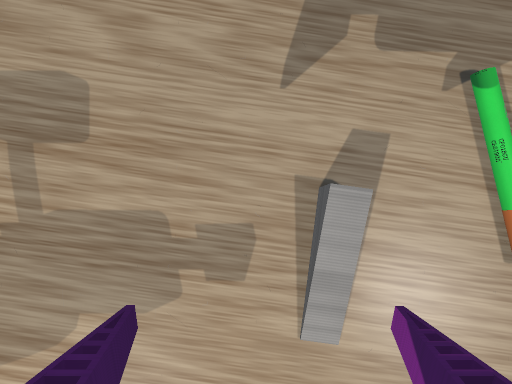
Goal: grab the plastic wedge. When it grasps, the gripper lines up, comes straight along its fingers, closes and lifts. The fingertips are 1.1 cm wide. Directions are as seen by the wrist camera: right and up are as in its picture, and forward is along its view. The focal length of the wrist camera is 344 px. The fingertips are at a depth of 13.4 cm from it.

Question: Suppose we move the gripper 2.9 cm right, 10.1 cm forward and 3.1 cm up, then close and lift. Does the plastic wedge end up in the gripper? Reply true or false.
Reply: true
